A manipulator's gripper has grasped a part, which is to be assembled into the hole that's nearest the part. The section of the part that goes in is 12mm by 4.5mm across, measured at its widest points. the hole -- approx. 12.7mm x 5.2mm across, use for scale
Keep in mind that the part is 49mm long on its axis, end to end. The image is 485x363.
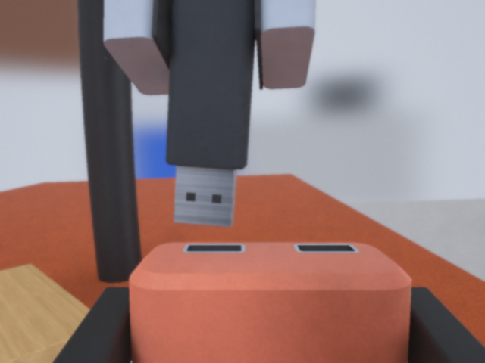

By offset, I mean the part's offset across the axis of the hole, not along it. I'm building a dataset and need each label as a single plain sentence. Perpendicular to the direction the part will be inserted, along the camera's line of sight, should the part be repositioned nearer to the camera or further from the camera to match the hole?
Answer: It should be repositioned further from the camera.
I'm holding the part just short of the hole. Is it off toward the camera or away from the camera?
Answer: It's off toward the camera.
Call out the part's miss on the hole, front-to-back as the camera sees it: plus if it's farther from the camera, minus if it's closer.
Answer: -9 mm
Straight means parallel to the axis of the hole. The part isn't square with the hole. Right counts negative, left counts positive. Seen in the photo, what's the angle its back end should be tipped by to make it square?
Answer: 4°
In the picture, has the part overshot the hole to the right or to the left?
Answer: It has overshot to the left.
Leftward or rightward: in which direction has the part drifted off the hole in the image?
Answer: Leftward
